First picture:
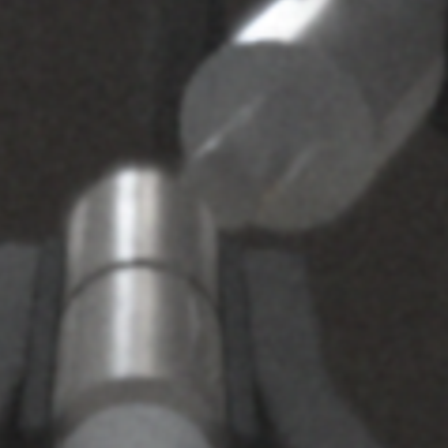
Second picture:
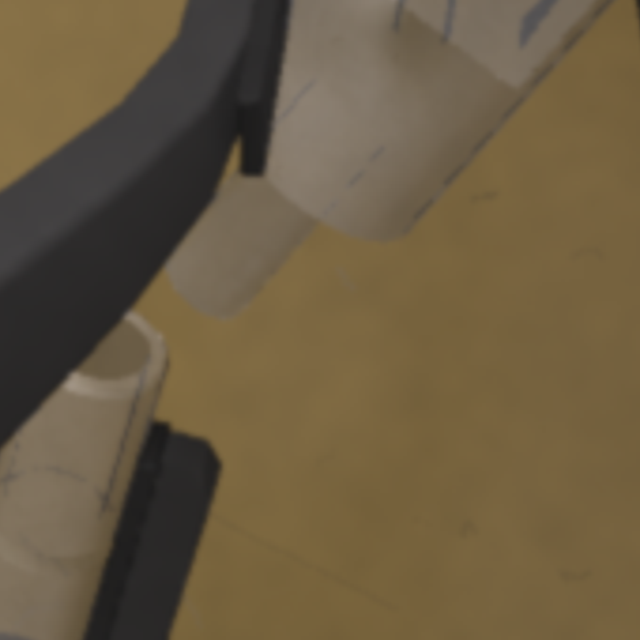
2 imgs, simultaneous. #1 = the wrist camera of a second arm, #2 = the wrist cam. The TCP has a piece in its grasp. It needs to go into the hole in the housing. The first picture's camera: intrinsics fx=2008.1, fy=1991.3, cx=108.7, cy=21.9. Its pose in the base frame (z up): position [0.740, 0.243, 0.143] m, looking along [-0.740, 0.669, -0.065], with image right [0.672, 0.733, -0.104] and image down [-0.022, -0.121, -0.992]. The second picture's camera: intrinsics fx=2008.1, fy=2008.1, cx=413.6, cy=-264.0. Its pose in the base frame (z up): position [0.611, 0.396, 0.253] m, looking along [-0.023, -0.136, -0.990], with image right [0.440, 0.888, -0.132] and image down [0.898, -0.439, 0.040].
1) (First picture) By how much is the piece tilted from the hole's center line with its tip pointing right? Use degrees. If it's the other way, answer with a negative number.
-20.8

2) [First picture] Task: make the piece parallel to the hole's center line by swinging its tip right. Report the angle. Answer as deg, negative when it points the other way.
20.8

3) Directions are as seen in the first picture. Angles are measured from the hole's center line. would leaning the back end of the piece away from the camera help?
no

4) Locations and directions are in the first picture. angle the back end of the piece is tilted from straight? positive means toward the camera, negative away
-3.2°
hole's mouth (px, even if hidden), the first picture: [142, 236]
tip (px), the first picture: [220, 190]
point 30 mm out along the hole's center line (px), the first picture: [145, 88]
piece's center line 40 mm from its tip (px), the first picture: [363, 46]
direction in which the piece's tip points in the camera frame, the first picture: [-0.38, 0.26, -0.89]
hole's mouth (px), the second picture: [99, 343]
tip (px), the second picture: [202, 283]
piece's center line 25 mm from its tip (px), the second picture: [422, 26]
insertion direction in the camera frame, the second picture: [-0.28, 0.90, 0.33]
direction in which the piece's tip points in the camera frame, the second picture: [-0.61, 0.75, 0.27]
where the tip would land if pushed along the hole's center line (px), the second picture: [176, 370]
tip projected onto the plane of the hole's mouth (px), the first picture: [223, 233]
